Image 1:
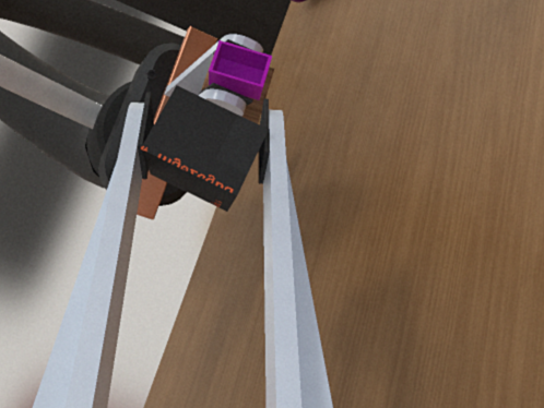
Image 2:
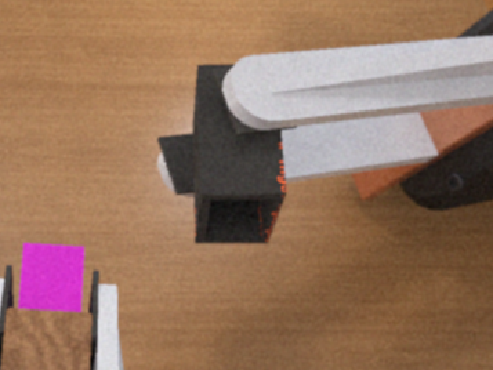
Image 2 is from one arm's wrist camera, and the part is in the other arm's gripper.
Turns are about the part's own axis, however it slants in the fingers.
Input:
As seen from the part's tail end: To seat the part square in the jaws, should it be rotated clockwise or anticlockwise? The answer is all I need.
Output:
anticlockwise
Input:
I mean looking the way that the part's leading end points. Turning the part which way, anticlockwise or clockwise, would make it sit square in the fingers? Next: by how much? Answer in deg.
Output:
anticlockwise, 23 deg
